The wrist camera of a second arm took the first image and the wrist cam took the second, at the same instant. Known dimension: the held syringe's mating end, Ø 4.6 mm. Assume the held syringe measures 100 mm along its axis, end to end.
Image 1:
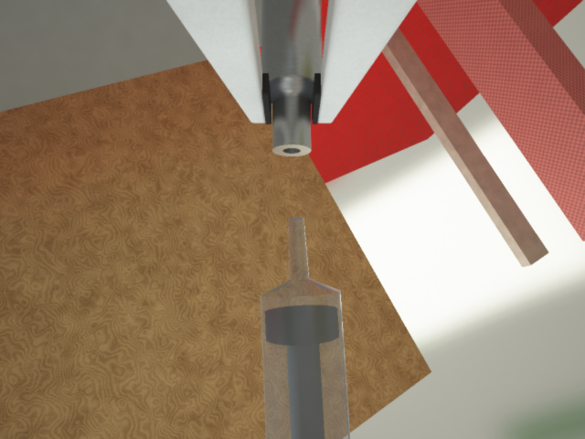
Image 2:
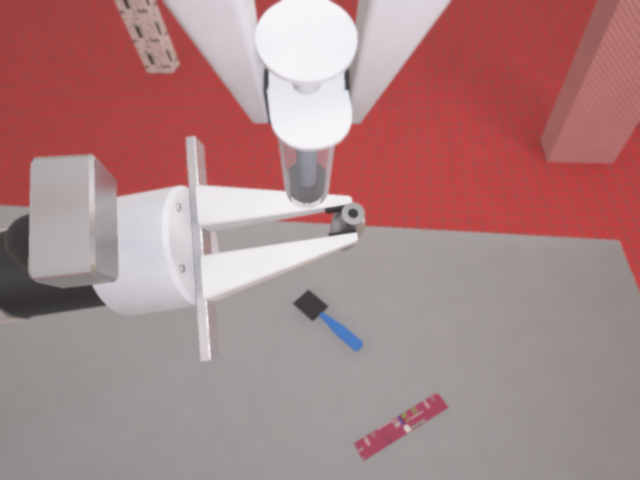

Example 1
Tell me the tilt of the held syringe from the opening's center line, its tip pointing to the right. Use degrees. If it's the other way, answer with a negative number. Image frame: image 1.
-3.0
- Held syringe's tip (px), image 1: [296, 218]
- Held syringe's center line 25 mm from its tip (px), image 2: [306, 180]
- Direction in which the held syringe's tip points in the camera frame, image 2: [-0.03, 0.26, 0.96]
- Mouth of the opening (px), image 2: [353, 213]

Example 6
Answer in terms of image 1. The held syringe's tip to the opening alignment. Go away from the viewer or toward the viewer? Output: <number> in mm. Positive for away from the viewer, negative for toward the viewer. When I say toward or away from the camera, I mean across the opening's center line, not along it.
+24.9

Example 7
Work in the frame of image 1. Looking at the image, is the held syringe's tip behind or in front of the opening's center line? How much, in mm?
In front, 24.9 mm
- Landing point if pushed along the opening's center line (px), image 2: [306, 216]
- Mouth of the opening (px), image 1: [291, 150]
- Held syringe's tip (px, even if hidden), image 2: [307, 202]
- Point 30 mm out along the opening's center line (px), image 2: [361, 194]
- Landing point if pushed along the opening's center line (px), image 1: [295, 119]
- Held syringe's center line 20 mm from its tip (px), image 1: [300, 305]
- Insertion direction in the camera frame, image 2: [-0.04, 0.21, 0.98]
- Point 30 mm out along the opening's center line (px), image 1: [291, 246]

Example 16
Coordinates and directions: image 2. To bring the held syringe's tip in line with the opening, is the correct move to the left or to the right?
Right

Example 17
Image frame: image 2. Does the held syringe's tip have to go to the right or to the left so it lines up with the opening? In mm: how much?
Right, 23.6 mm
